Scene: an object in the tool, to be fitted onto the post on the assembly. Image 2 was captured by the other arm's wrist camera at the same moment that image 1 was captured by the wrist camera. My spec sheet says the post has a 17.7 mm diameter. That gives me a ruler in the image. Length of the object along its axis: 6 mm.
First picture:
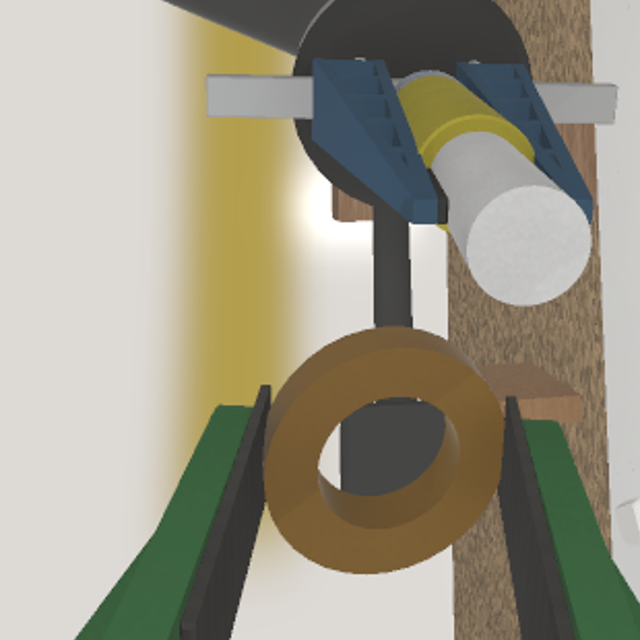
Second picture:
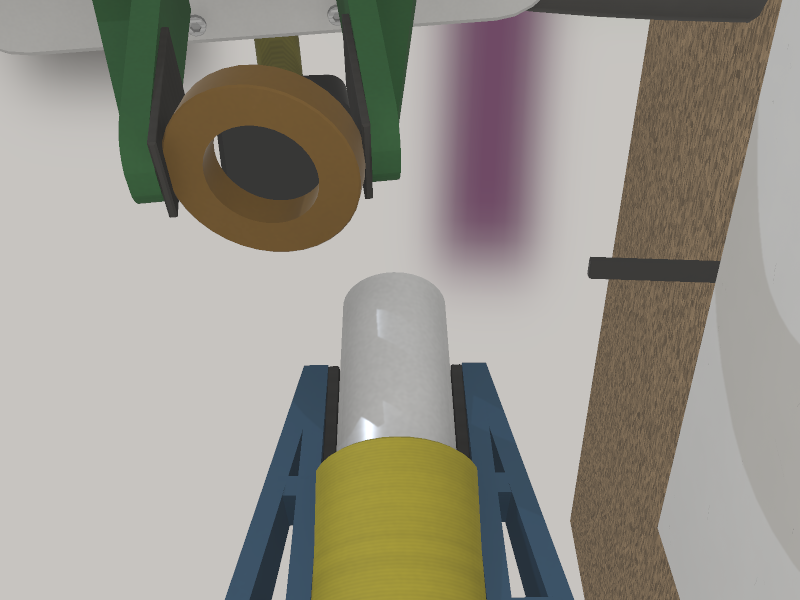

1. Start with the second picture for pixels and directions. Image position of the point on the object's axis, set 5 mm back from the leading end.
[268, 158]
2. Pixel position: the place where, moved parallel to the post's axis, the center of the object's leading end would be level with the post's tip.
[256, 200]
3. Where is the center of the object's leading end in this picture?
[261, 176]
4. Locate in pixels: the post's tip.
[394, 308]
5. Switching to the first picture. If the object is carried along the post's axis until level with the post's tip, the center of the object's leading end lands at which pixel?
[376, 408]
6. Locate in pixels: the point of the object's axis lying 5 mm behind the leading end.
[388, 458]
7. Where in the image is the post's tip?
[529, 246]
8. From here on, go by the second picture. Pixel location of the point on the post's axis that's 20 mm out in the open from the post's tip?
[393, 231]
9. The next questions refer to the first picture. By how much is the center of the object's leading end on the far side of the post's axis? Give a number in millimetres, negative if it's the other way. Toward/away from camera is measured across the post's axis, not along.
14.9
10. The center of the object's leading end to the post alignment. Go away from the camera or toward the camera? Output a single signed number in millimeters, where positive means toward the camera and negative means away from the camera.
14.9
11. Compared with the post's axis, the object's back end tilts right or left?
Right
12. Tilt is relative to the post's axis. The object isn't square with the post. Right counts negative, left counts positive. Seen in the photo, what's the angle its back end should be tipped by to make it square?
7°
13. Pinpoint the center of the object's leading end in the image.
[380, 434]
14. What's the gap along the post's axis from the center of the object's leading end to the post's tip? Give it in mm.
5.7 mm
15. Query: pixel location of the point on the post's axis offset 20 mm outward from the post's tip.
[582, 316]
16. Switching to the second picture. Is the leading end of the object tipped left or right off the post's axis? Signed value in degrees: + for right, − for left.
-7
